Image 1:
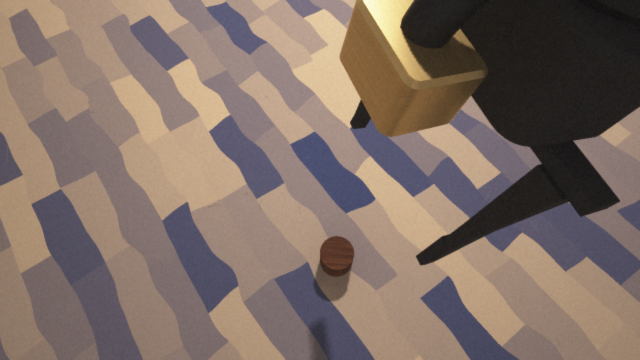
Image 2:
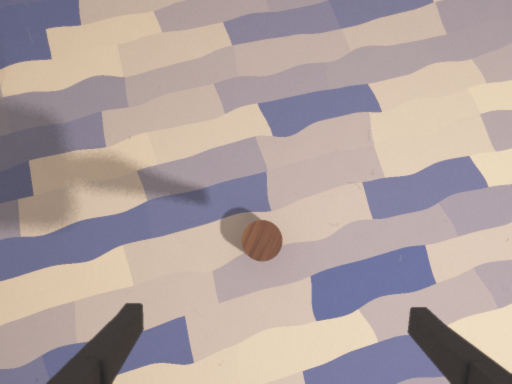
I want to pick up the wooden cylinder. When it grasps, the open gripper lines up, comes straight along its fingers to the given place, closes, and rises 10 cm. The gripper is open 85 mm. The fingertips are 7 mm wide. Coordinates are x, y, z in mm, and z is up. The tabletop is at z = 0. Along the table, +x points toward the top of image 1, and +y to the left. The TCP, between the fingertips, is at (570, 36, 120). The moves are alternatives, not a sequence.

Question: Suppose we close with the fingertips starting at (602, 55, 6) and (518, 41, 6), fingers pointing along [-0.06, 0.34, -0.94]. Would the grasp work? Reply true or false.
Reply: false

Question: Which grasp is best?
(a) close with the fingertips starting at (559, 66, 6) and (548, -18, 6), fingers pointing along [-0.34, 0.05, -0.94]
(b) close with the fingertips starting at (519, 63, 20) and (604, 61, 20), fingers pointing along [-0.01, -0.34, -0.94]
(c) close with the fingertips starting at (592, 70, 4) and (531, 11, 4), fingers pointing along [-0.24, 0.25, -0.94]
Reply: (b)

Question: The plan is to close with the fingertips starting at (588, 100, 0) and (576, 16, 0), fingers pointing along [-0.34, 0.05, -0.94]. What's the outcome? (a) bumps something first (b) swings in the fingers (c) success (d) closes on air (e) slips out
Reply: a

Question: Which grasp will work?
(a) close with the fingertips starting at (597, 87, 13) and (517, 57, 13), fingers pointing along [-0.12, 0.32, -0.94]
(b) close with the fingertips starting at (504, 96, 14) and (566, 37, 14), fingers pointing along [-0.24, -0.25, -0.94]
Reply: (a)

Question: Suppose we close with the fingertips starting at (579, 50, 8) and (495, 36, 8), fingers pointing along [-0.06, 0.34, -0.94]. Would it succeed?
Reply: No

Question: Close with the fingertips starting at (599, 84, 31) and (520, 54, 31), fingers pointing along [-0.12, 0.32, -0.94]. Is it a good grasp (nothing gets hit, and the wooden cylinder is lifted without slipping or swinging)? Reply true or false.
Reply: false

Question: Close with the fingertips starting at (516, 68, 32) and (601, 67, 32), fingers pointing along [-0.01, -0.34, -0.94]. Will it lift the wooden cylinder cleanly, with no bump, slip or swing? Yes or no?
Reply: No
